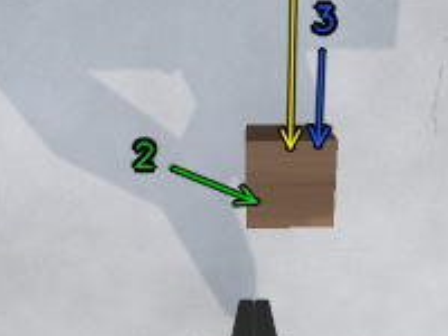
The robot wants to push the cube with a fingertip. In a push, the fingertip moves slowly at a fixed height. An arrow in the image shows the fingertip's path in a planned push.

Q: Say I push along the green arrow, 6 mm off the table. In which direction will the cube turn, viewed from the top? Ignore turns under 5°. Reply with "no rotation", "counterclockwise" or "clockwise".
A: counterclockwise
